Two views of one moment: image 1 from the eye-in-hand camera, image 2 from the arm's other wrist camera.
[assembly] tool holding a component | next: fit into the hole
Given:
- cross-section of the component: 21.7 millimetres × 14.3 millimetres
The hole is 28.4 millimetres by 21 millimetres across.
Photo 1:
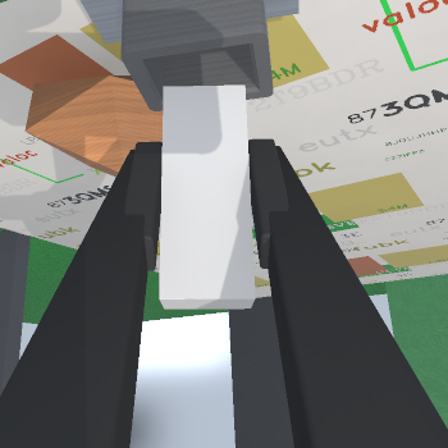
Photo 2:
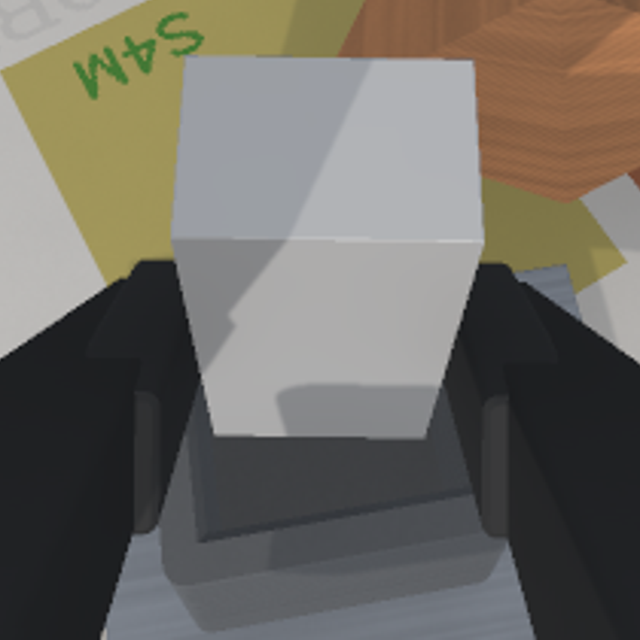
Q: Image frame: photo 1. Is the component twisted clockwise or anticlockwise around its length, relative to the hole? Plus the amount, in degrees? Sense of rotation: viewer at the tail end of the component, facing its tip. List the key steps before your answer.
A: Across its tip, its midline runs from (165, 100) to (243, 99)
Matched to the hole, that would run from (166, 104) to (243, 95)
So it's rolled about 10° clockwise
Final answer: 10 deg clockwise
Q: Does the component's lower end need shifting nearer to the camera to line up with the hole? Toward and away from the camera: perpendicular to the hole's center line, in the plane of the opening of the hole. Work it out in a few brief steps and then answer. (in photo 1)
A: Photo 1: tip at (204, 100), hole at (201, 76)
Photo 2: tip at (320, 367), hole at (325, 405)
Let g be the gap along the axis, d the offset away from photo 1's camera, and s the offset to the right in photo 1
s ≈ 0.5 mm
In photo 1 it looks 6.4 mm out along the axis: 0.83 g + 0.56 d = 6.4
In photo 2 it looks 3.9 mm out along the axis: 0.26 g + 0.97 d + 0.03 s = 3.9
Solving: g = 6.1 mm, d = 2.4 mm
Final answer: Yes
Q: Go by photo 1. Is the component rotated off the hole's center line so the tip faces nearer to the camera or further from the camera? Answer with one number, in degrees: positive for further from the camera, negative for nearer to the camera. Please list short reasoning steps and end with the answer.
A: If it were straight, the component would be seen about 59° from end-on
It's seen about 58° from end-on
Its tail end leans 59 - 58 = 1° nearer to the camera, so its tip points further from the camera
Final answer: 1
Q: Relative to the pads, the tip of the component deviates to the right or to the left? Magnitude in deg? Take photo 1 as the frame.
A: 0 deg
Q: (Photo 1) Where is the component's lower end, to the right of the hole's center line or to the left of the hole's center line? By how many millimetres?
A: 0.5 mm right
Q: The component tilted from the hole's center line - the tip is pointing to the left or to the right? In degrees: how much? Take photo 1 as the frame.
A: 1 deg right
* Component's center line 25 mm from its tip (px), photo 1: (205, 182)
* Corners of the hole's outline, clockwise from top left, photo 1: (141, 61), (249, 46), (256, 89), (162, 102)
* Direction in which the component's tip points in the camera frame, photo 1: [0.00, -0.93, 0.37]
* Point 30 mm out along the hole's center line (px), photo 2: (322, 315)
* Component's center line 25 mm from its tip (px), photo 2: (323, 289)
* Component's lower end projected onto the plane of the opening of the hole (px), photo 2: (321, 383)
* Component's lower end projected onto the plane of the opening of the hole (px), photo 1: (203, 81)
